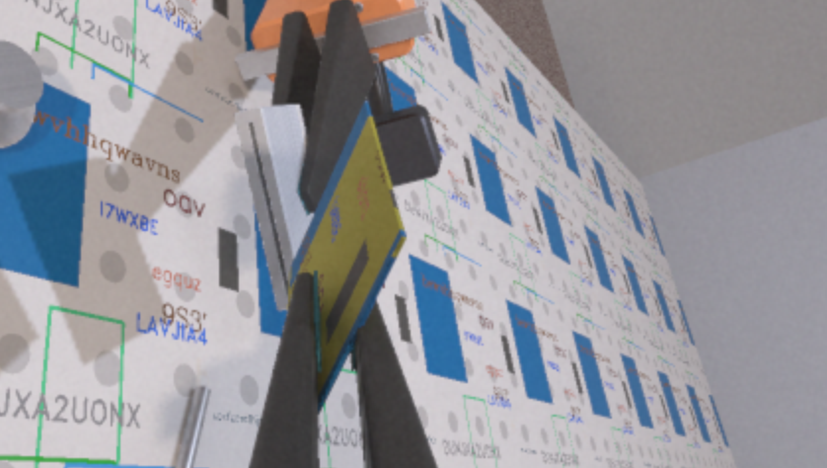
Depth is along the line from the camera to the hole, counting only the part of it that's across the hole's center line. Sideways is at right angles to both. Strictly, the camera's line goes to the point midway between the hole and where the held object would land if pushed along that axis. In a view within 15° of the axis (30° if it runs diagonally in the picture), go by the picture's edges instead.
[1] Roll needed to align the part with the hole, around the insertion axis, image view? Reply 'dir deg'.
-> ccw 37.4
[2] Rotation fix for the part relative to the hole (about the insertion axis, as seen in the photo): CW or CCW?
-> CCW
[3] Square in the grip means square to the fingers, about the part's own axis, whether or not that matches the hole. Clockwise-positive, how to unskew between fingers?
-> -25.7°
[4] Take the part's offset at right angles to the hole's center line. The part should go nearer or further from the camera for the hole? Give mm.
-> Further, 23.7 mm.
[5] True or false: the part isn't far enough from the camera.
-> True
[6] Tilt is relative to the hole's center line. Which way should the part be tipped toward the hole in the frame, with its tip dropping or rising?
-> dropping
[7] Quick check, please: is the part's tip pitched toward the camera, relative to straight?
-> No
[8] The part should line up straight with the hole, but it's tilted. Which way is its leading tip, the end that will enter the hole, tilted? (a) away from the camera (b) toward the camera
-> a
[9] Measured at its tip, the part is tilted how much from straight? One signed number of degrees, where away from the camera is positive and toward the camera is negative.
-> +8.2°
